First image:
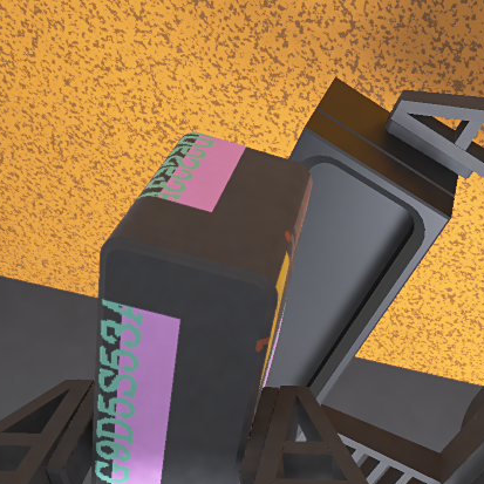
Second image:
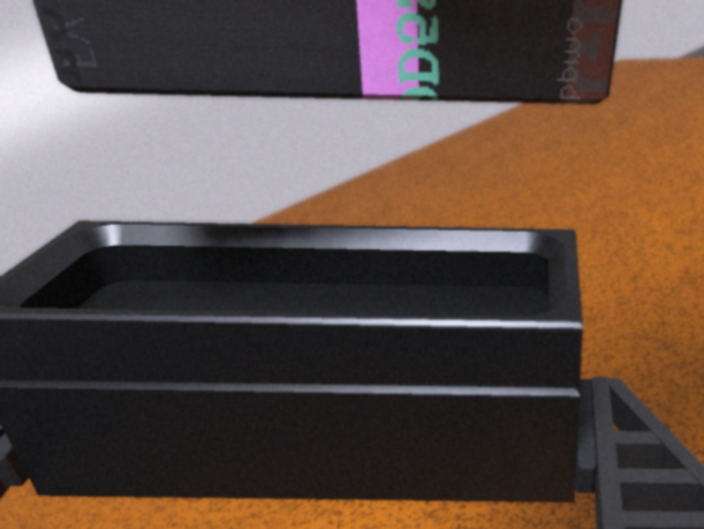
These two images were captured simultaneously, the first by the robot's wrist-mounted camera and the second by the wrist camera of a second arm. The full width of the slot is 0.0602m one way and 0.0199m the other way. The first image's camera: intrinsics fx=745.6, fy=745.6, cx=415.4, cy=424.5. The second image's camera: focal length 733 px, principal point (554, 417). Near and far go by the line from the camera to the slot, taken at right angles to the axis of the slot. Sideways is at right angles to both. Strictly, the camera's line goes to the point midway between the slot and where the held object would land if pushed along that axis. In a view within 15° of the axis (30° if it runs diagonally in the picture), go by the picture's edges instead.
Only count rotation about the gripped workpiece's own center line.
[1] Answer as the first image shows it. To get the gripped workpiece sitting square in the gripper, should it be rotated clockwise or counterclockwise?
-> counterclockwise
